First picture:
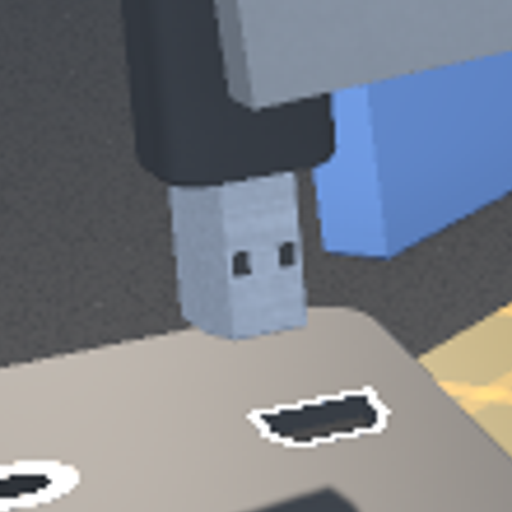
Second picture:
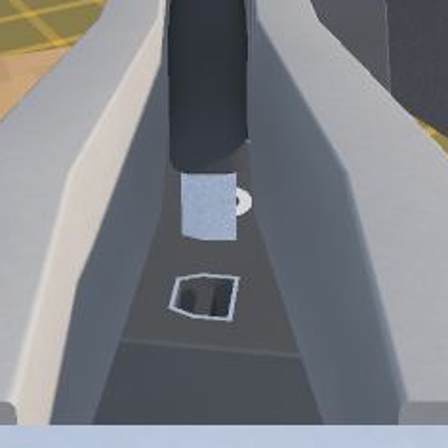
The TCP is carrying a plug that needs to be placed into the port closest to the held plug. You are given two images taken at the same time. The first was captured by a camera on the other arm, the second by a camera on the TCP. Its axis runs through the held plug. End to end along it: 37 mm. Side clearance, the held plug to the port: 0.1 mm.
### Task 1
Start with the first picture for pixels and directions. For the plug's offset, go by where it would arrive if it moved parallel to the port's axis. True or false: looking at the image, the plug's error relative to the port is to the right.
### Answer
False
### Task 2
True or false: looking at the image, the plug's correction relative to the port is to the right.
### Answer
True
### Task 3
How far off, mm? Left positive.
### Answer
4.2 mm
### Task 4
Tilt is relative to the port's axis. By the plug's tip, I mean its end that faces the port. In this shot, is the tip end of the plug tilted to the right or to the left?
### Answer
It's tilted to the left.
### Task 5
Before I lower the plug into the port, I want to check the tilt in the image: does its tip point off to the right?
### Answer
No
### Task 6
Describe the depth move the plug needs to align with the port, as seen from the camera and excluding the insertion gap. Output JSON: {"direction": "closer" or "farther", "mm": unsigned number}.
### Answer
{"direction": "farther", "mm": 0.8}
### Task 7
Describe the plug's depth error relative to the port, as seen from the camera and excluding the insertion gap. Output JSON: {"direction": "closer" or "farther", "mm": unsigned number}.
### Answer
{"direction": "closer", "mm": 0.8}
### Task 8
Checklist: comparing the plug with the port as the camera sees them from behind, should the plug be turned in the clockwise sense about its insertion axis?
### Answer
Yes
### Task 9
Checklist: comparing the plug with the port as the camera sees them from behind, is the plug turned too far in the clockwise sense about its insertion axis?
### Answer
No
